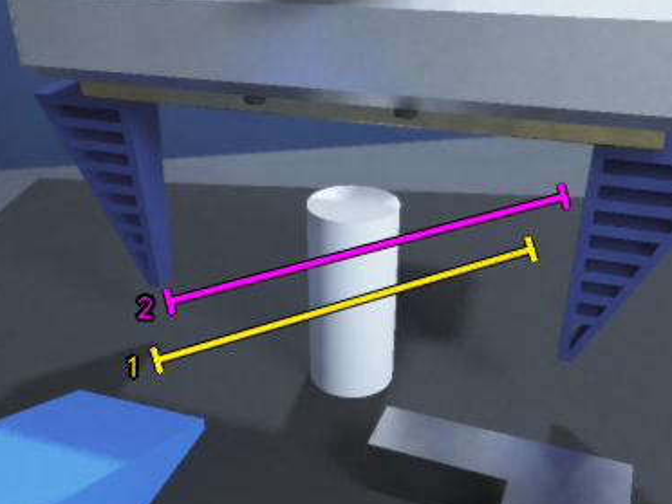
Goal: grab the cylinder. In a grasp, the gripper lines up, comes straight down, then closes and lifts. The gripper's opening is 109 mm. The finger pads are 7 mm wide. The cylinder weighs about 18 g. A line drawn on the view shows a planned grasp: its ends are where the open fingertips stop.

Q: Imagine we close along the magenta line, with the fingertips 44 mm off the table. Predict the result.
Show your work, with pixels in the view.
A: Open fingertips: (169, 301) and (563, 196)
Way in: clear.
The fingers overlap it by 6 mm from their tips.
They only catch its edge, so the first finger pushes it aside.
Answer: A finger catches its edge, and pushes it aside.
